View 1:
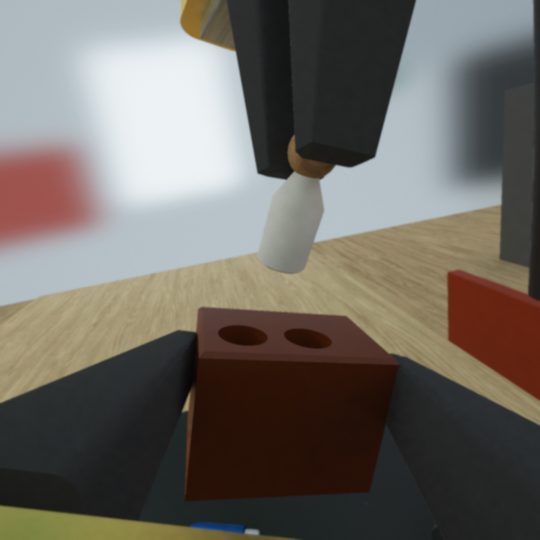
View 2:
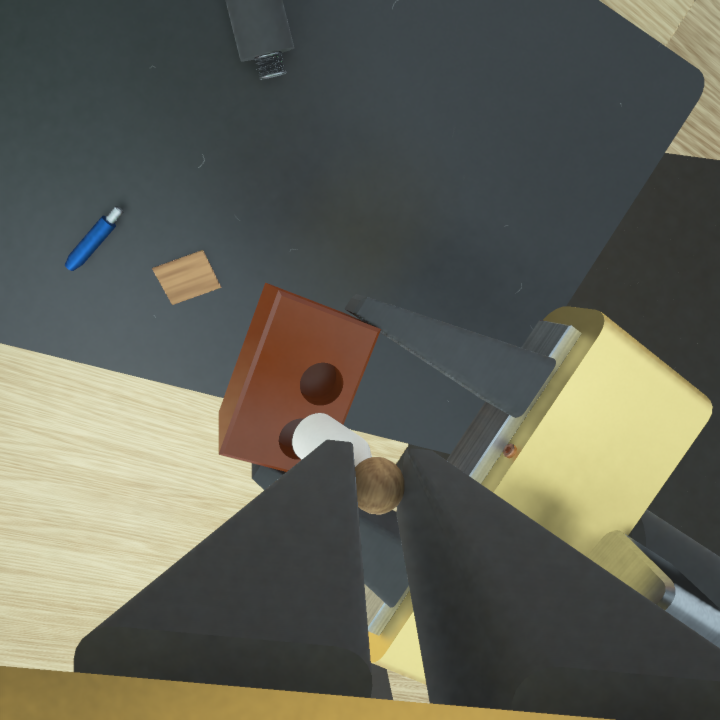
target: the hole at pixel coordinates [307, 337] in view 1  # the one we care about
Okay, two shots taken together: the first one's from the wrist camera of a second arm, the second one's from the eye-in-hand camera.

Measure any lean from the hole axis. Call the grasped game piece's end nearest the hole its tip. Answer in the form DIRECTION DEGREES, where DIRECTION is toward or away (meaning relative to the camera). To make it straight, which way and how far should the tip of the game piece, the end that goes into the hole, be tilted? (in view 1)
toward 14.0
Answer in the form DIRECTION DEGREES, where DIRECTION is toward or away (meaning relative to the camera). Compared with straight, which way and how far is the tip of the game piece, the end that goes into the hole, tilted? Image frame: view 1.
away 14.0
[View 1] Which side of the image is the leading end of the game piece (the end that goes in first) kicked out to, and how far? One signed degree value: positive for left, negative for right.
8.4°
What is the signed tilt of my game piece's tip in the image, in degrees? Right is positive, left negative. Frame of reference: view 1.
-8.4°
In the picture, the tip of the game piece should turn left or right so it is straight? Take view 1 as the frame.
right
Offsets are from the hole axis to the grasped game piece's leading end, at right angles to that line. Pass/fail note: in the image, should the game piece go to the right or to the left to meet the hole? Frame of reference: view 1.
To the right
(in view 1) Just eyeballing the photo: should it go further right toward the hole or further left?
It should go further right.
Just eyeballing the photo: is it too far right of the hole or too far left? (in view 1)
It's too far left.
